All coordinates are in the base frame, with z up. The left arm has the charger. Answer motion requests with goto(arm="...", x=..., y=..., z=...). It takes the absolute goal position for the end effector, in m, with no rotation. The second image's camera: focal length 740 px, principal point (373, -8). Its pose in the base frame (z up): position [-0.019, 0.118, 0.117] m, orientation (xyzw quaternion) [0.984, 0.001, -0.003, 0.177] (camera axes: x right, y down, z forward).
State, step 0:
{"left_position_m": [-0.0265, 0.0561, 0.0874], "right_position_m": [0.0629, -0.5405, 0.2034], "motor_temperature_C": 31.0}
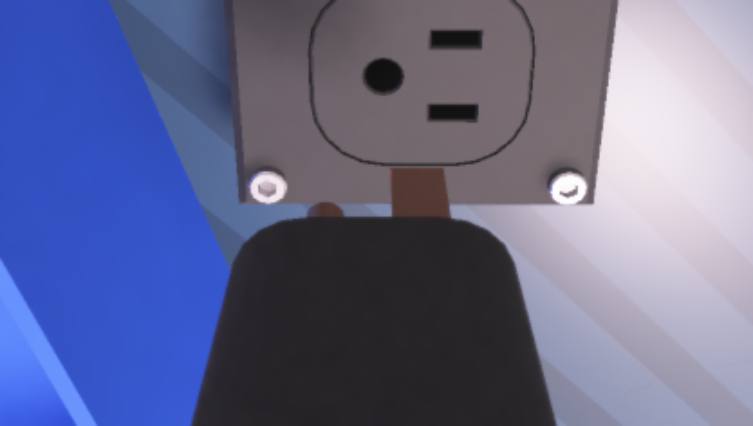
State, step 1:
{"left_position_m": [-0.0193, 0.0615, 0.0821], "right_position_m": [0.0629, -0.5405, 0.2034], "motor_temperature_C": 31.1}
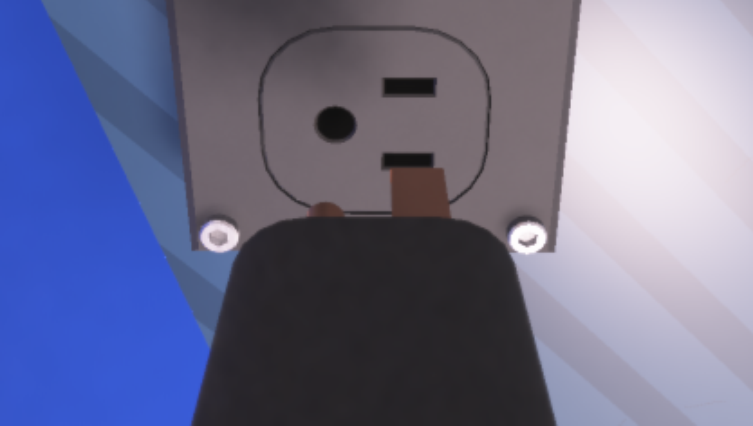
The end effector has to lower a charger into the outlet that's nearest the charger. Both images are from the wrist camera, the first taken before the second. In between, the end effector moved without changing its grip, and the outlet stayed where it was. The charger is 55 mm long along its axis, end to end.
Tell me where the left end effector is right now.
[-0.0193, 0.0615, 0.0821]

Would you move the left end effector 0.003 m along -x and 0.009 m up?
goto(arm="left", x=-0.0223, y=0.0615, z=0.0911)

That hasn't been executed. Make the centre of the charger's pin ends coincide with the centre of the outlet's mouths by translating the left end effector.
goto(arm="left", x=-0.0194, y=0.0612, z=0.0601)
